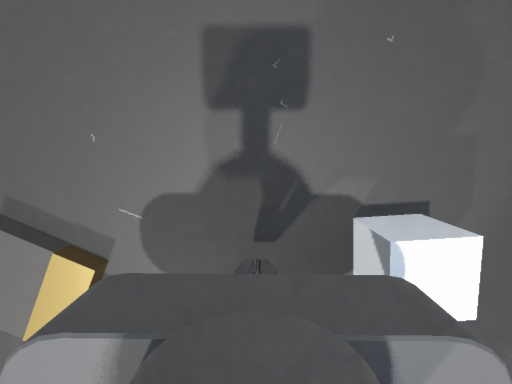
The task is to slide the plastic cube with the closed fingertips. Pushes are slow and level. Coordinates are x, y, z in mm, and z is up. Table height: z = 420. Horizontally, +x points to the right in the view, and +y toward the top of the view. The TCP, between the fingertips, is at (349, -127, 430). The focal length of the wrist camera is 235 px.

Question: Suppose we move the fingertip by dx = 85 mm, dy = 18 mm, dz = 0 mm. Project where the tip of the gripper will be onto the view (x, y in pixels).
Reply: (400, 233)

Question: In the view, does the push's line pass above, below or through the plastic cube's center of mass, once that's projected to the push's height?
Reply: Above it

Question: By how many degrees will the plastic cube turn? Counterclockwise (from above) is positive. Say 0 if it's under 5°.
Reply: -49

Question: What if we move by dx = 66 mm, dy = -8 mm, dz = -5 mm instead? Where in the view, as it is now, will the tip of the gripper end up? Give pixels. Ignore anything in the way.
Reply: (361, 270)
